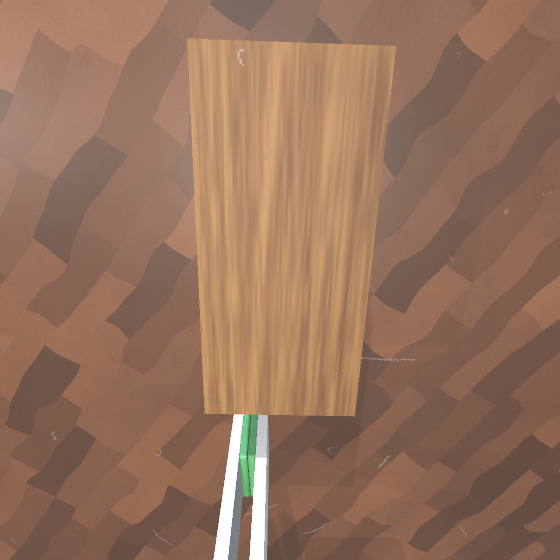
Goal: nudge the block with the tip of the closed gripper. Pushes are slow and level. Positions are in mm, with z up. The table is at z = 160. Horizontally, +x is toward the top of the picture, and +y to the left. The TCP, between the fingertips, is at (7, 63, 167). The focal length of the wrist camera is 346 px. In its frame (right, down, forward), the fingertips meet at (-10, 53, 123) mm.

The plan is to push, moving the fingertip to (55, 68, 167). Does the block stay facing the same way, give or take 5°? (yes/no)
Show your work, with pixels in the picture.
The push goes from (252, 429) to (235, 304).
In the picture, it goes mostly up.
The center of mass is at (282, 234). Projected to the push's height, it's at (281, 224).
The push's line passes left of the center of mass.
Pushing up, left of the center of mass, turns it clockwise.
Answer: no
